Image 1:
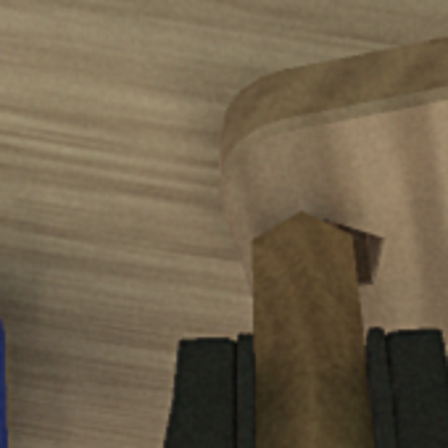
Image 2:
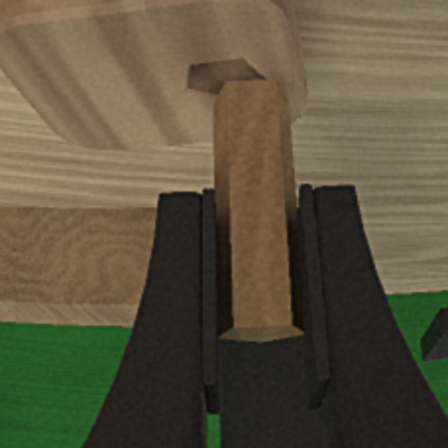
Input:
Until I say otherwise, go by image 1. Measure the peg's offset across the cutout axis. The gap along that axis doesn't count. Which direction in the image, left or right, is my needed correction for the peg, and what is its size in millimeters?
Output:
Right, 4.0 mm
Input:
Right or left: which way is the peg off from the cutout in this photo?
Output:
It's off to the left.
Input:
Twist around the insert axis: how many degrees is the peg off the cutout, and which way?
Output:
11°, clockwise
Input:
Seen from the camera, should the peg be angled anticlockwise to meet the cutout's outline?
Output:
Yes
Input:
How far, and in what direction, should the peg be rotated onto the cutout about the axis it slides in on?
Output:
11 degrees counterclockwise
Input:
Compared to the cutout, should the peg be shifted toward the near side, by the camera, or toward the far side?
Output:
Toward the far side, 3.6 mm.
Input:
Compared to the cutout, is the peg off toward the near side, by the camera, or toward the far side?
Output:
Toward the near side, 3.6 mm.
